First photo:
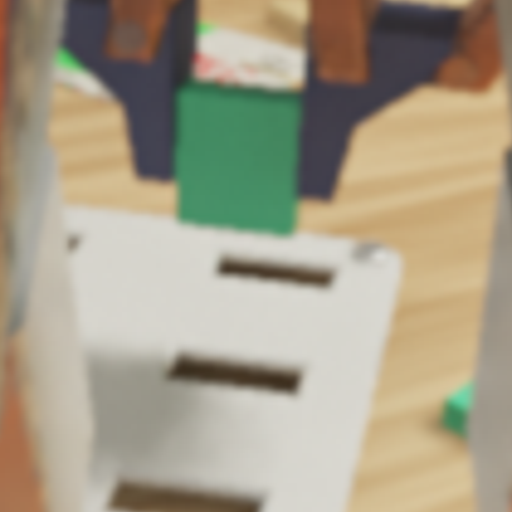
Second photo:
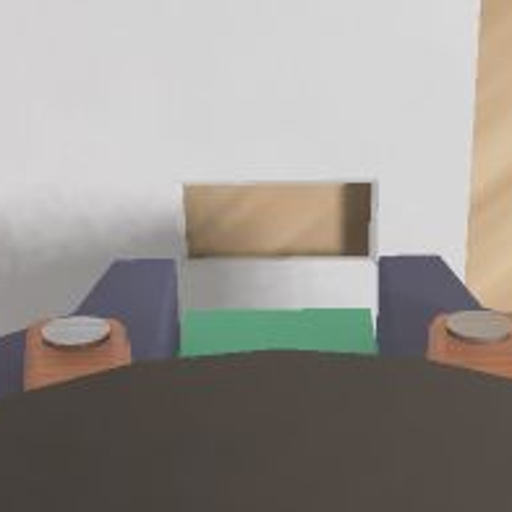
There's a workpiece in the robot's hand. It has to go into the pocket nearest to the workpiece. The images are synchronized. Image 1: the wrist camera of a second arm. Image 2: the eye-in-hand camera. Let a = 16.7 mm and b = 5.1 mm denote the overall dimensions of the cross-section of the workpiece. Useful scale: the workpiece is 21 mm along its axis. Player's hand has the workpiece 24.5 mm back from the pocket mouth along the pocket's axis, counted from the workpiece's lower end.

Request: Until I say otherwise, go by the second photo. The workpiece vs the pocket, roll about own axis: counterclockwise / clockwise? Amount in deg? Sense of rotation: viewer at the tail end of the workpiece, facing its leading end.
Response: 0.0°

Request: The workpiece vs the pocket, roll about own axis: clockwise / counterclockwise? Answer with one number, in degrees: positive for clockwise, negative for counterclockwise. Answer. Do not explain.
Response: 0.0

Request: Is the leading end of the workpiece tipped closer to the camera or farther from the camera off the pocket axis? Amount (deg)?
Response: 0.1° farther

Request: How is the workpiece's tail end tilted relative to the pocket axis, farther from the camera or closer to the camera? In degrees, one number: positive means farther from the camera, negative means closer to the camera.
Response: -0.1

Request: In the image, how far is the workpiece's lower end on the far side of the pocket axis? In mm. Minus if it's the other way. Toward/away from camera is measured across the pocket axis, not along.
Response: 1.6

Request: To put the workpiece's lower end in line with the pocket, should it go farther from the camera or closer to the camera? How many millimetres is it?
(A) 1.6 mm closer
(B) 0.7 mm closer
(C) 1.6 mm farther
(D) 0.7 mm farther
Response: A
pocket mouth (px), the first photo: [234, 370]
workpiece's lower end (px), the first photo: [237, 227]
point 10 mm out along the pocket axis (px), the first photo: [236, 311]
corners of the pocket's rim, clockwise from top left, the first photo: [174, 346], [306, 364], [297, 394], [160, 376]
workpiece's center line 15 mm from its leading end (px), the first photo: [241, 128]
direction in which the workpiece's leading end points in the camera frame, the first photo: [-0.05, 0.81, 0.58]
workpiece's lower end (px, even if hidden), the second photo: [278, 331]
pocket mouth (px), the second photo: [277, 225]
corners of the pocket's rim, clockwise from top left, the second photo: [182, 187], [372, 185], [370, 261], [186, 264]
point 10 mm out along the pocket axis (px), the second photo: [278, 258]
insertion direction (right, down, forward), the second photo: [-0.01, -0.45, 0.89]
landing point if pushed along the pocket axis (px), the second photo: [276, 238]
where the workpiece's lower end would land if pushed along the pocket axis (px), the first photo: [231, 375]

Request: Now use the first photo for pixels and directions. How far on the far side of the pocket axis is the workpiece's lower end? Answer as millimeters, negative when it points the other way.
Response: -1.5
